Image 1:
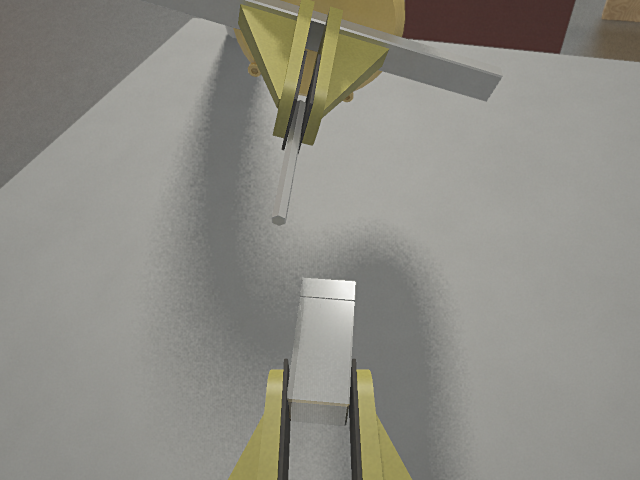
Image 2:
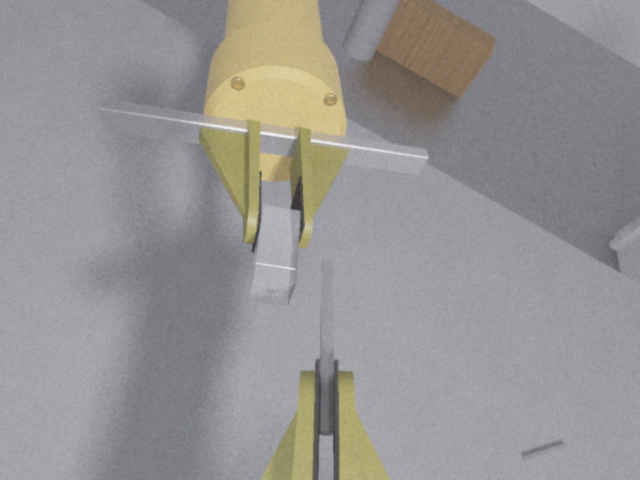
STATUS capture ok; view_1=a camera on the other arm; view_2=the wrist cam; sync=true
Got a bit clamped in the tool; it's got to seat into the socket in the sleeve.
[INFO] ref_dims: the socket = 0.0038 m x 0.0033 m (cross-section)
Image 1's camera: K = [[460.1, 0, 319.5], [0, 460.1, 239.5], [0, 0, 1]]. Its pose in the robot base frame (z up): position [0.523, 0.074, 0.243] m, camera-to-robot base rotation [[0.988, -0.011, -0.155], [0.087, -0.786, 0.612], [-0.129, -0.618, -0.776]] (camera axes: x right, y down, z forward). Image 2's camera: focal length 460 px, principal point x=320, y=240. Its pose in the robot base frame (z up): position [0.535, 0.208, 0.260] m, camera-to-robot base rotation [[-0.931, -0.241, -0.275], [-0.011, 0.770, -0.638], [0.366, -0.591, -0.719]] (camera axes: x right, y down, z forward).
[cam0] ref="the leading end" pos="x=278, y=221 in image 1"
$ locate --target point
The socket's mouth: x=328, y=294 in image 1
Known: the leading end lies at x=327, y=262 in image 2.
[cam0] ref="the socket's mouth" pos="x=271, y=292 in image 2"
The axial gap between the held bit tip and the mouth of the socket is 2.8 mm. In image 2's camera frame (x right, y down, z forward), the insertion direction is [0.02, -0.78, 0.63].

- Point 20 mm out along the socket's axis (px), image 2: x=265, y=355
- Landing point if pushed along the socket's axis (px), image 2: x=327, y=254
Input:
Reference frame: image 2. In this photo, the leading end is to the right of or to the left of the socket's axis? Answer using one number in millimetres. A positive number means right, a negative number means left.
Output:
15.1
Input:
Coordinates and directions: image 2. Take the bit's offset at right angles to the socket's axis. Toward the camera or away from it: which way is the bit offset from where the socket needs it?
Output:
Toward
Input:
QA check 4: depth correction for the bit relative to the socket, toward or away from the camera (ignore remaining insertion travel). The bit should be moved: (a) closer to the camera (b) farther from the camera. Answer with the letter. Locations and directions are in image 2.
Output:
b
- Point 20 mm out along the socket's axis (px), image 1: x=334, y=232
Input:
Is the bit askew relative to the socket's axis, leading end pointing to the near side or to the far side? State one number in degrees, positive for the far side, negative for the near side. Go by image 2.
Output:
-1
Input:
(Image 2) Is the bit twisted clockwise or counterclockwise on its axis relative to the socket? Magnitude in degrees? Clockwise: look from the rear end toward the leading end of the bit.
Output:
Unclear from this view: somewhere between 23° clockwise and 9° counterclockwise. I'd look again from closer, or from another side.
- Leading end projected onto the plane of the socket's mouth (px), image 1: x=276, y=231
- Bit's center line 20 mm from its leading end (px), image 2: x=326, y=332
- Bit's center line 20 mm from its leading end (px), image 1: x=290, y=159
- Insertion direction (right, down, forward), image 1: [-0.09, 0.78, -0.62]
